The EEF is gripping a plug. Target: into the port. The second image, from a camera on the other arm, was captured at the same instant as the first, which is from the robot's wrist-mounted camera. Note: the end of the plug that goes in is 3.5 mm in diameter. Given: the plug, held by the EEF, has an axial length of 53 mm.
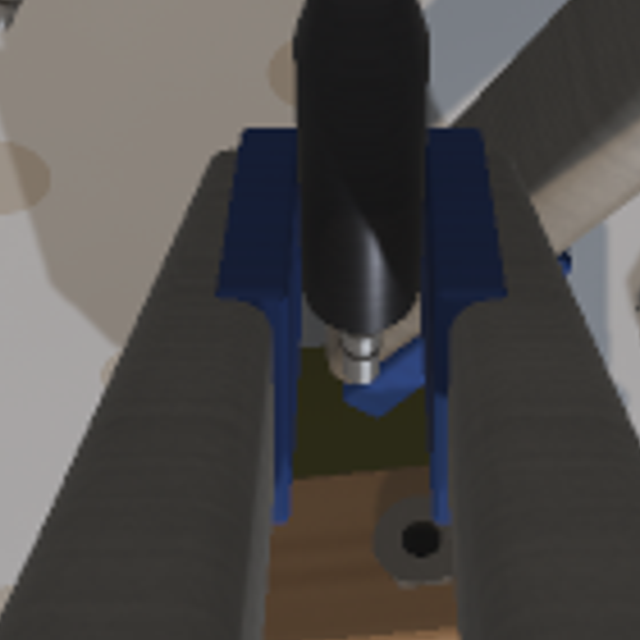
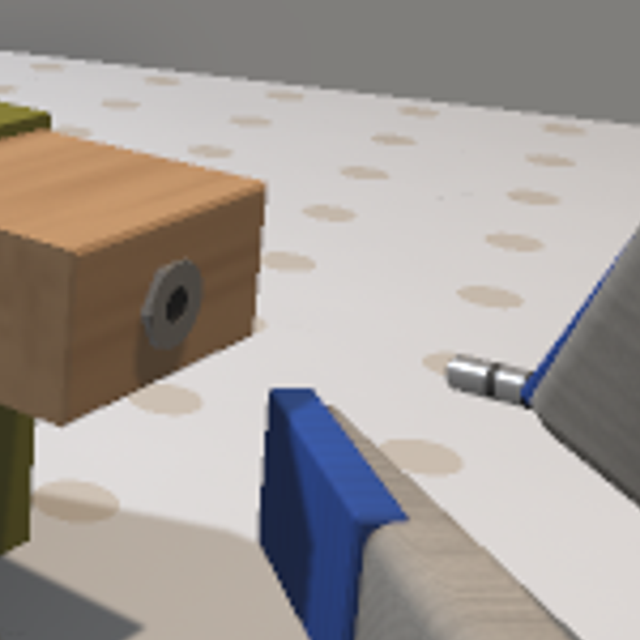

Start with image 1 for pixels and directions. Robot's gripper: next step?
Tilt the plug's back end 5° to the left and 6° further from the camera, pivoting on its tip. Shift the plug 3.4 mm to the right. Then slide it straight in.
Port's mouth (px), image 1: [421, 538]
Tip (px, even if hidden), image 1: [361, 369]
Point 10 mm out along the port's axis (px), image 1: [414, 481]
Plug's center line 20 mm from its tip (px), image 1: [361, 241]
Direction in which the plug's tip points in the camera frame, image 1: [0.00, 0.73, 0.69]
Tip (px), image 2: [452, 370]
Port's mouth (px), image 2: [176, 305]
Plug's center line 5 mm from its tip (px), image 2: [501, 383]
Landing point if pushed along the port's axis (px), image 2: [194, 292]
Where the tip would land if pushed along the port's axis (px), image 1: [388, 547]

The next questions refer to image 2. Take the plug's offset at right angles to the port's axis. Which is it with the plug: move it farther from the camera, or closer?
Move it closer to the camera, 2.9 mm.

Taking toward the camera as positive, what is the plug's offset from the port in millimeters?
-2.9 mm
